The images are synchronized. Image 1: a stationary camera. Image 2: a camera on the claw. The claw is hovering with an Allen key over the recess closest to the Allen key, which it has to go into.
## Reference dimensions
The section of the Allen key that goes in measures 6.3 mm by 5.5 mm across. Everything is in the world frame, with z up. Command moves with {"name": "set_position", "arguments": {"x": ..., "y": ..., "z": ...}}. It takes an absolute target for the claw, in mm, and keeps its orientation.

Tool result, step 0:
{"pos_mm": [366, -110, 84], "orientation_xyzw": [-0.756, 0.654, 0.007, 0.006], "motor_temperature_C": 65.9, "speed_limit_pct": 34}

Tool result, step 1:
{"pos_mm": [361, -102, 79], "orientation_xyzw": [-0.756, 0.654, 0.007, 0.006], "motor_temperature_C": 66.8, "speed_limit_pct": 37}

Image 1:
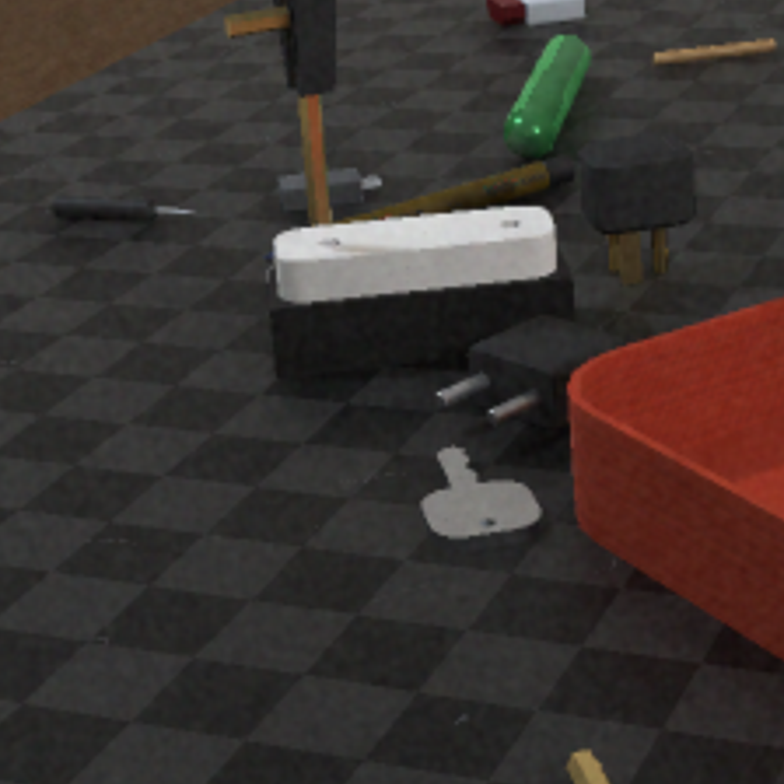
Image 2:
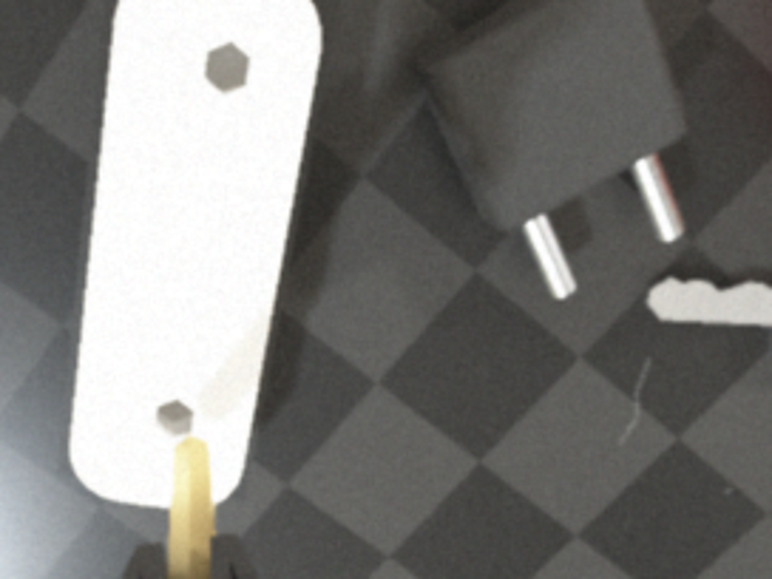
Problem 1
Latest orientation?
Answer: [-0.756, 0.654, 0.007, 0.006]
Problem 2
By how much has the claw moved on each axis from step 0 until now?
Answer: [-5, 8, -5]
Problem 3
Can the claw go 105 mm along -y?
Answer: {"name": "set_position", "arguments": {"x": 361, "y": -207, "z": 79}}
